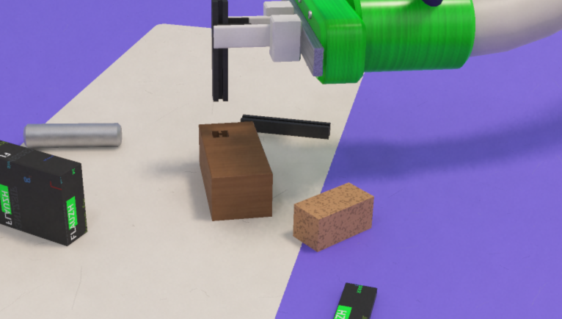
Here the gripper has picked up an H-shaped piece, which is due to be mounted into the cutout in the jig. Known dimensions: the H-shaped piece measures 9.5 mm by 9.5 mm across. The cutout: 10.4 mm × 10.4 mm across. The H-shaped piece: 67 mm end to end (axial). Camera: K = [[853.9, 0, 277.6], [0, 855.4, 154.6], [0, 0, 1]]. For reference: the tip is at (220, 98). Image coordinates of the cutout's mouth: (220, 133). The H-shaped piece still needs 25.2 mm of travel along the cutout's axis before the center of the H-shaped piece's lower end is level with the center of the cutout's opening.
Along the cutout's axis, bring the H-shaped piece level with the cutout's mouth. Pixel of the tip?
(220, 133)

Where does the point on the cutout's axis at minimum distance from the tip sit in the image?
(220, 98)

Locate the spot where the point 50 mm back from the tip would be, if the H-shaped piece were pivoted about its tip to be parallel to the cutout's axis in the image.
(219, 23)

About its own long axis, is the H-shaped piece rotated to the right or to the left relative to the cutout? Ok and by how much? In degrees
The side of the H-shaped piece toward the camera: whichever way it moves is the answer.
Unclear from this view: probably between 29.0° left and 3.0° right. I'd look again from closer, or from another side.

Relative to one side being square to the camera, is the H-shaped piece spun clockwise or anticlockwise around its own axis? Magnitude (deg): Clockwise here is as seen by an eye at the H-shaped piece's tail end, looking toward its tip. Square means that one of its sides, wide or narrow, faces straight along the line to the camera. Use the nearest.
Can't tell exactly from this view: probably between 7.0° clockwise and 25.0° anticlockwise. I'd look again from closer, or from another side.

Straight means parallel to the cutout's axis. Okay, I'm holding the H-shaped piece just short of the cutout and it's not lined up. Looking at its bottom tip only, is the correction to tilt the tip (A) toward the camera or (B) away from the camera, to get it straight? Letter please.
A

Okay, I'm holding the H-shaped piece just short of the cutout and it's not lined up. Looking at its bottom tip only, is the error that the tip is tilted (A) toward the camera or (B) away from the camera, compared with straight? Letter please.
B
